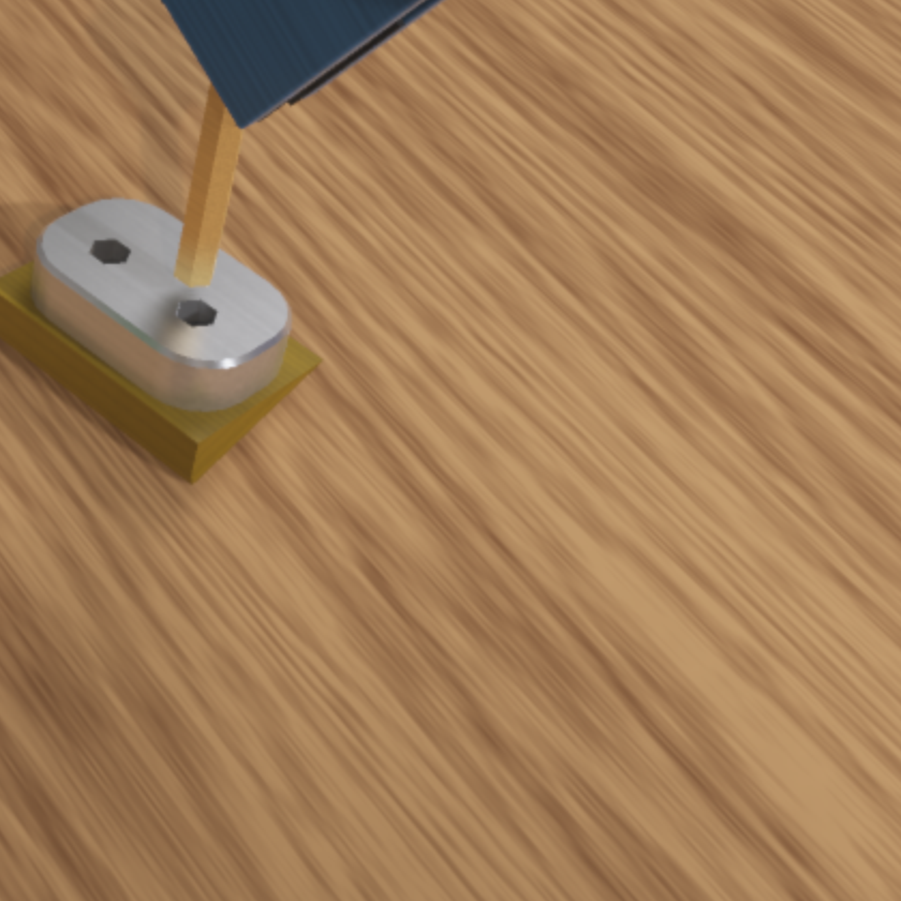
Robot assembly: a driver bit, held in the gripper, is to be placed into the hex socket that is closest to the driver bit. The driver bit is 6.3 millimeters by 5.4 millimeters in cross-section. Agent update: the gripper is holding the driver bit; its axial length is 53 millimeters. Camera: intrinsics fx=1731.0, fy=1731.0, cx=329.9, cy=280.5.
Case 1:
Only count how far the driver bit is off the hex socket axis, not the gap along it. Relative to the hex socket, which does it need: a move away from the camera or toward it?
toward

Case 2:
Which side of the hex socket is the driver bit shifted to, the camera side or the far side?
The far side, 4 mm.

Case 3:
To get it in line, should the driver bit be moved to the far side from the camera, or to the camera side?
To the camera side, 4 mm.

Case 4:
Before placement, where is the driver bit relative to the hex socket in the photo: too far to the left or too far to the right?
It's too far to the left.

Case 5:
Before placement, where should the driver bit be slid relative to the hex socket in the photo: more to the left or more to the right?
It should be slid more to the right.
